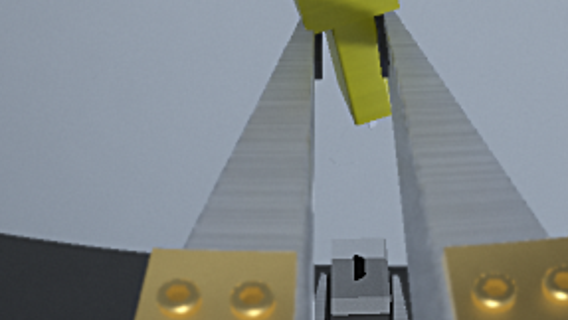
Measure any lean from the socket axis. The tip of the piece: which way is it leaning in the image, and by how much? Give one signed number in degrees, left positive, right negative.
-11°
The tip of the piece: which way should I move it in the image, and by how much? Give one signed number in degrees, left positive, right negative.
11°
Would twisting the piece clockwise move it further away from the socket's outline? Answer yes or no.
No
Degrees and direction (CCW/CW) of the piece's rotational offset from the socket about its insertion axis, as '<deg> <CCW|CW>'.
12 CCW
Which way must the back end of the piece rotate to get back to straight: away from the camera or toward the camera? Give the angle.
Away from the camera, 3°
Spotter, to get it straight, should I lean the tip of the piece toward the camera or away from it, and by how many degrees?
Toward the camera, 3°
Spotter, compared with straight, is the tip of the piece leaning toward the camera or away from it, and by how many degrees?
Away from the camera, 3°
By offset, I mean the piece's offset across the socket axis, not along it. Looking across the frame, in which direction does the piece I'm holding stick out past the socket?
To the right.
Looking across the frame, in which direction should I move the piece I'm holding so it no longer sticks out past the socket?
To the left.
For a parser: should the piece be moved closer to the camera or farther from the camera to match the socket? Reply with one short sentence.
It should be moved farther from the camera.
